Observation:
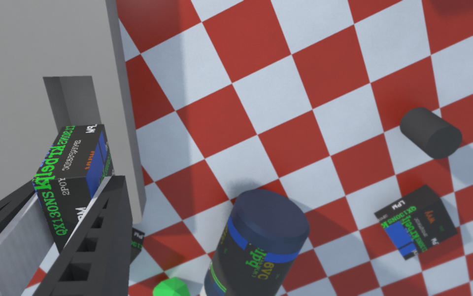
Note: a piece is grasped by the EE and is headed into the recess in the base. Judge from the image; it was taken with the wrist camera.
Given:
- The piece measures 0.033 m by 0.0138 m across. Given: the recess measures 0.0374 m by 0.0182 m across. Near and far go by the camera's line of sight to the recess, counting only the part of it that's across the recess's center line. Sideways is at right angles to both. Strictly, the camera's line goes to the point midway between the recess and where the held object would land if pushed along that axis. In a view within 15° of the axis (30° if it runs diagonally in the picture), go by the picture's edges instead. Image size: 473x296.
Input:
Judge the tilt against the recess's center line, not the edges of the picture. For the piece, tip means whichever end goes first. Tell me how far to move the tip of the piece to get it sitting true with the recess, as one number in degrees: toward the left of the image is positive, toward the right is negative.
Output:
-5°
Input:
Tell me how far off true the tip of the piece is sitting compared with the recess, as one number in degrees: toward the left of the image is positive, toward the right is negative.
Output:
5°
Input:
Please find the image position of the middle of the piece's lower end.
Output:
[93, 164]
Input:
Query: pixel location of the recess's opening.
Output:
[78, 121]
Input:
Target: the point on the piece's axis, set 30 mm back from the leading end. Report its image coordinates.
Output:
[75, 219]
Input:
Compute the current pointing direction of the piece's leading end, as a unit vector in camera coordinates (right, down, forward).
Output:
[-0.18, -0.51, 0.84]
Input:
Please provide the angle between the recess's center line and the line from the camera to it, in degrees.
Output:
30°
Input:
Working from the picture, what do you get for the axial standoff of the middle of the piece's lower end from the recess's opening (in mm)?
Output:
20 mm
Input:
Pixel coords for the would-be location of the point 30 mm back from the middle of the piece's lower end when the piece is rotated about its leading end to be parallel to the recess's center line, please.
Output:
[65, 217]
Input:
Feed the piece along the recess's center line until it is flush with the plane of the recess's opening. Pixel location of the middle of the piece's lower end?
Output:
[106, 140]
